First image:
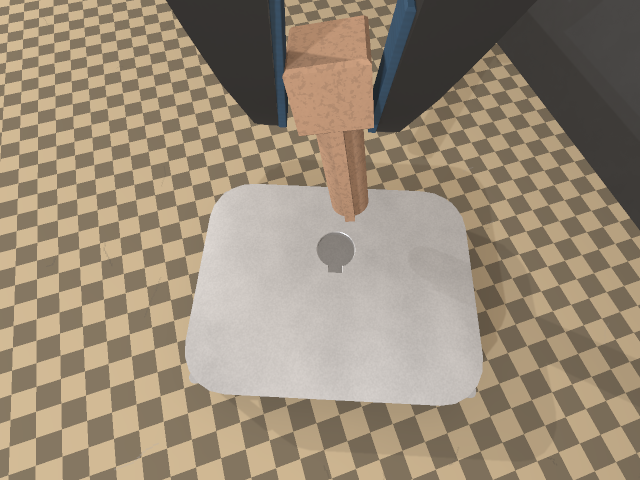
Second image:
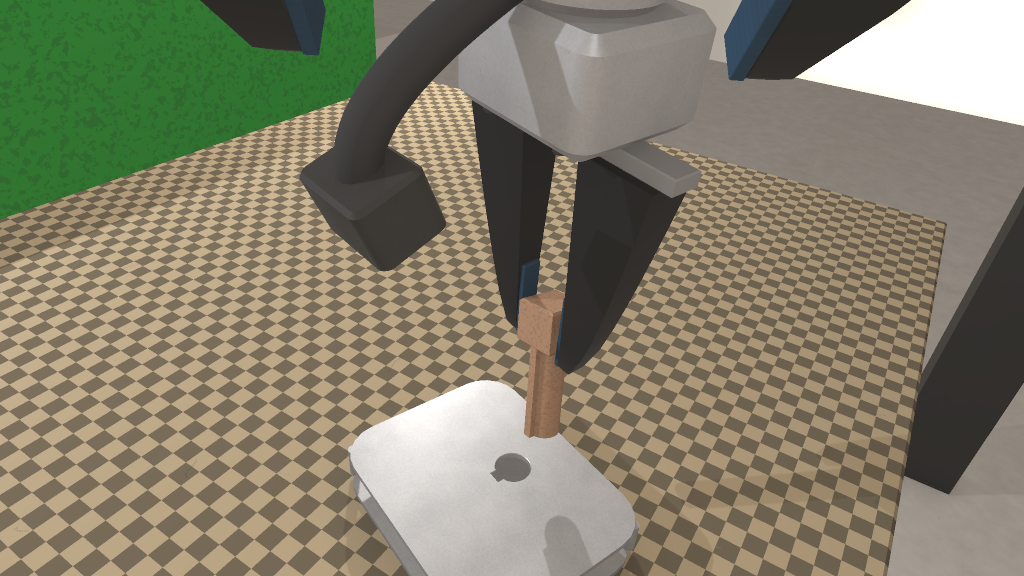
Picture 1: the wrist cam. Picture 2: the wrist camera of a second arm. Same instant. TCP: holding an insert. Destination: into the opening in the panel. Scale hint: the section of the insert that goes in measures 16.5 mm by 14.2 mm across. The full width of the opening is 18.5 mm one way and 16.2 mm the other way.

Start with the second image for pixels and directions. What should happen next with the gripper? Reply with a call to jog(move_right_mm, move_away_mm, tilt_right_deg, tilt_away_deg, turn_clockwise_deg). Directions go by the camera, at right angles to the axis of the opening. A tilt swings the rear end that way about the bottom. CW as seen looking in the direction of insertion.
jog(-11.3, -5.2, 1, -13, 2)
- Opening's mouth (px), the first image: x=336, y=249
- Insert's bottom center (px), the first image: x=349, y=201
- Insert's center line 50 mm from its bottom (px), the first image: x=332, y=85
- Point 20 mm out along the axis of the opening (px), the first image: x=338, y=229
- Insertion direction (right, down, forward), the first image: [-0.01, 0.39, 0.92]
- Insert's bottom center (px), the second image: x=542, y=429
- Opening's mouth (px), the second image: x=512, y=467
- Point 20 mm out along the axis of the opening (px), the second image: x=515, y=436
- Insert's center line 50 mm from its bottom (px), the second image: x=552, y=325
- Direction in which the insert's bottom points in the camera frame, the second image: [-0.06, 0.93, 0.37]
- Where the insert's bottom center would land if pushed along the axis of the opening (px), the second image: x=538, y=461
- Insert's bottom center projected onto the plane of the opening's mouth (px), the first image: x=345, y=224
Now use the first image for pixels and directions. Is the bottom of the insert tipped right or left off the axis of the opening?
Right
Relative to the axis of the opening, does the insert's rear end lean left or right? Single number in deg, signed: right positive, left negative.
-11
